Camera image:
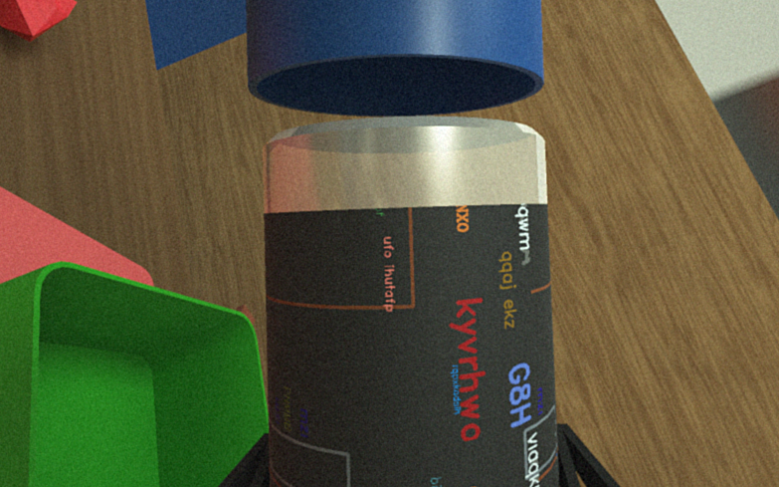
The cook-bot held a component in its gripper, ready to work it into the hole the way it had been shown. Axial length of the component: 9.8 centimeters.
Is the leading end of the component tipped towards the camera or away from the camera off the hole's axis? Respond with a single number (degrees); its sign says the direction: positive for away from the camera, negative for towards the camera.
1

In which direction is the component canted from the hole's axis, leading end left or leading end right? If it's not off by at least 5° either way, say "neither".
neither

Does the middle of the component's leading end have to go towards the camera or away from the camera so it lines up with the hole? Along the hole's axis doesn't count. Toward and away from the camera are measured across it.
away

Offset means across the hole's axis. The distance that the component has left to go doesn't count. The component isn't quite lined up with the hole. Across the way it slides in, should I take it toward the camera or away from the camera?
away
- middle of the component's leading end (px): (405, 139)
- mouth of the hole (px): (398, 93)
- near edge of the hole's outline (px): (396, 56)
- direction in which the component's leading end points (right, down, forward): [-0.03, -1.00, 0.04]
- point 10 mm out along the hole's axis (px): (400, 137)
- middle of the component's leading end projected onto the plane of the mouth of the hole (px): (404, 86)
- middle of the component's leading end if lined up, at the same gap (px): (400, 143)
